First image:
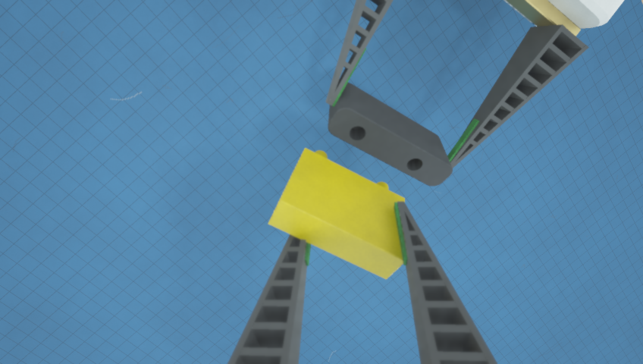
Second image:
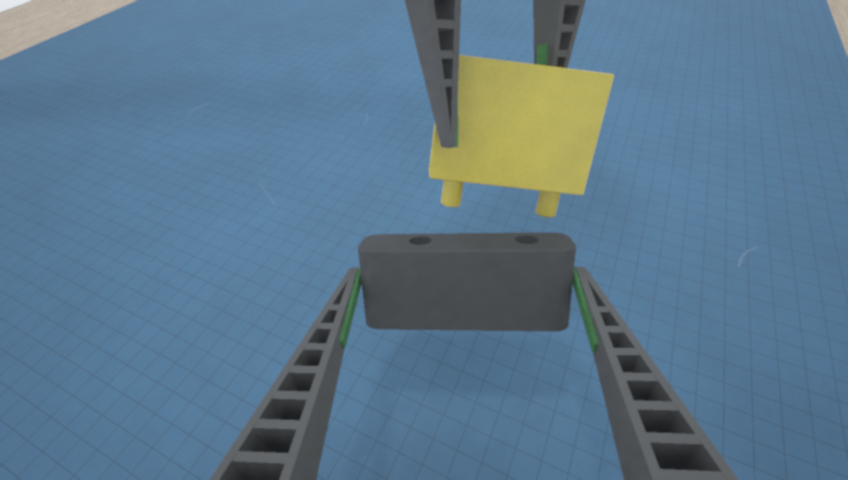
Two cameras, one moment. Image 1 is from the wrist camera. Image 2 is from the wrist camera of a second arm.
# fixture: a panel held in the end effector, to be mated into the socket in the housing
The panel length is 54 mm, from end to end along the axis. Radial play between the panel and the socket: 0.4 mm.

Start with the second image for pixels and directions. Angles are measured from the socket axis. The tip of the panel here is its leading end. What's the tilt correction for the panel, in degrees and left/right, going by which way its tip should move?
9° right
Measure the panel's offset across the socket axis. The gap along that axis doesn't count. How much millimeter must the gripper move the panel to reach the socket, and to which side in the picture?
9.2 mm to the left
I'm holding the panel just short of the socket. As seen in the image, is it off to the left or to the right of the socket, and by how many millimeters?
To the right, 9.2 mm
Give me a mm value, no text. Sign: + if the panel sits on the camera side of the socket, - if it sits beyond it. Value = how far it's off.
-20.0
